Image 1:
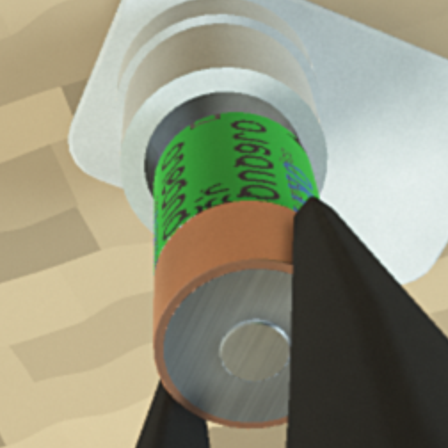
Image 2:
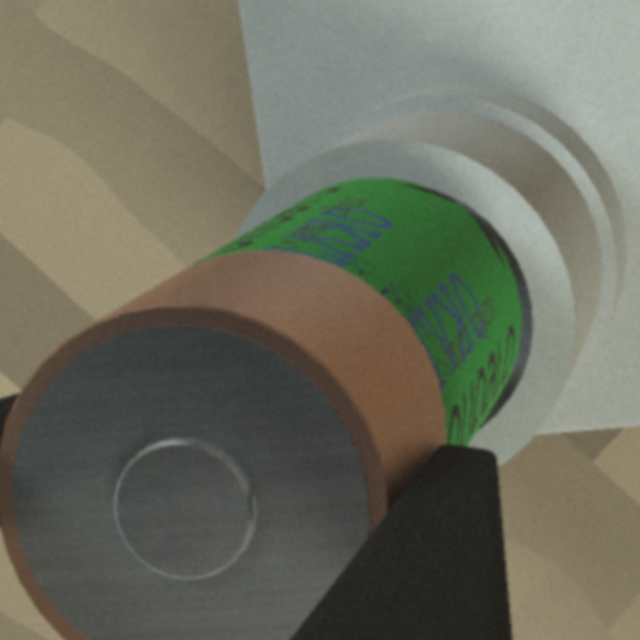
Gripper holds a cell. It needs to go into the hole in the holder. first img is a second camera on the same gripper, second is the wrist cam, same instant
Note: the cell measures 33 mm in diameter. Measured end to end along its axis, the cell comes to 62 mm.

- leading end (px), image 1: [233, 185]
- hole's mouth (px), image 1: [223, 166]
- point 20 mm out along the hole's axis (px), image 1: [228, 209]
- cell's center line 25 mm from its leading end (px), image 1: [241, 242]
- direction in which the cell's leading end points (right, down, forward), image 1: [-0.03, -0.48, 0.88]
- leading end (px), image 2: [382, 315]
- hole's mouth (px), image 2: [395, 319]
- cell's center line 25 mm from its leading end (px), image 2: [320, 376]
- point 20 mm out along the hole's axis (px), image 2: [350, 365]
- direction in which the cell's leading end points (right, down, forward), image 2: [0.12, -0.12, 0.99]
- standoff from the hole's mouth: 6.7 mm
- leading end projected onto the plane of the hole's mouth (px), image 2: [396, 301]
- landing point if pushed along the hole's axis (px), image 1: [232, 171]

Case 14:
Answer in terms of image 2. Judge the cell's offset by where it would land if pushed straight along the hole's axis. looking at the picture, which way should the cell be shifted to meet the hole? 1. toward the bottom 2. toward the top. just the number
1

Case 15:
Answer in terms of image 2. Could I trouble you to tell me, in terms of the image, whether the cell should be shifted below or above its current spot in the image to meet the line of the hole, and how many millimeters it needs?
Below, 2.2 mm

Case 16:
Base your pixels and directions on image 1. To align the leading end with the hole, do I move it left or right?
left

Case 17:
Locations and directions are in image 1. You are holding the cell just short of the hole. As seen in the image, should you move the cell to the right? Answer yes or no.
No

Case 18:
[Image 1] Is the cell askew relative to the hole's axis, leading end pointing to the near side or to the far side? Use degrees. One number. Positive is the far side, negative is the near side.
0
